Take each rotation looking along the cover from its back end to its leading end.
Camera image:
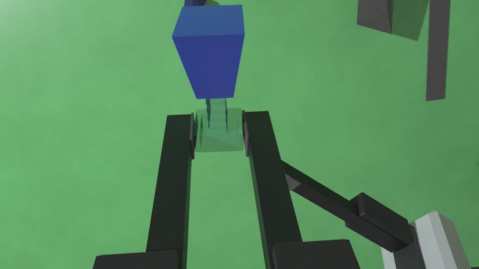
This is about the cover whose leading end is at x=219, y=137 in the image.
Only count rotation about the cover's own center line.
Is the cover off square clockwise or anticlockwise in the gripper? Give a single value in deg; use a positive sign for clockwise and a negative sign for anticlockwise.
3
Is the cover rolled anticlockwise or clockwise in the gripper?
clockwise
